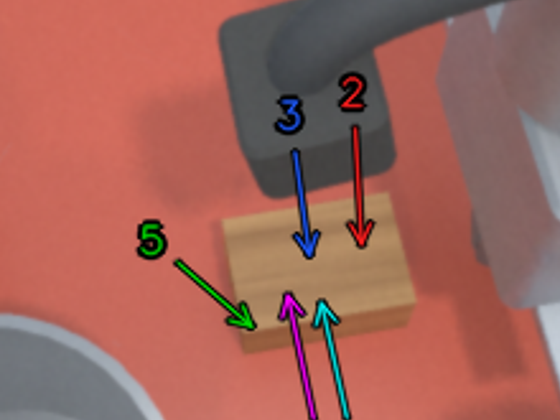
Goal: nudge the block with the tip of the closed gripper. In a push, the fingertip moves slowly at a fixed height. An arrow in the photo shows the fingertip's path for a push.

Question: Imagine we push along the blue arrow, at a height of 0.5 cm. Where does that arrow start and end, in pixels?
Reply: From (295, 151) to (309, 254)

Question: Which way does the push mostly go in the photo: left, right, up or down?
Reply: down

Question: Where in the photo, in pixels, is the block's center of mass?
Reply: (315, 273)

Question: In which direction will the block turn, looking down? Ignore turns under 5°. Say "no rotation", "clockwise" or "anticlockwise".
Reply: no rotation
